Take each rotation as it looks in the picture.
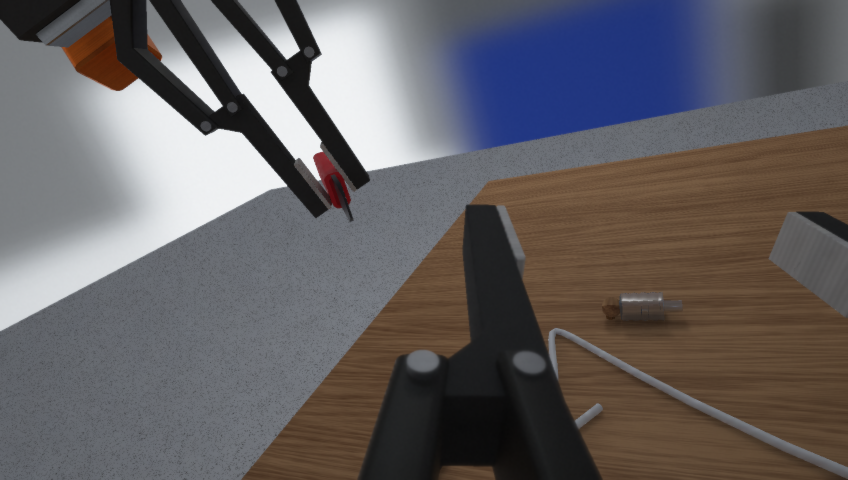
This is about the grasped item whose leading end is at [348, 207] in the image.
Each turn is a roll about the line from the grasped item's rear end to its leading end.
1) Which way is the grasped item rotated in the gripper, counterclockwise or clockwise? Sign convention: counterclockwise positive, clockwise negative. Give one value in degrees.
-18

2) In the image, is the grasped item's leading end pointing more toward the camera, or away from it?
Toward

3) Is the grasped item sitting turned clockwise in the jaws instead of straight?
Yes
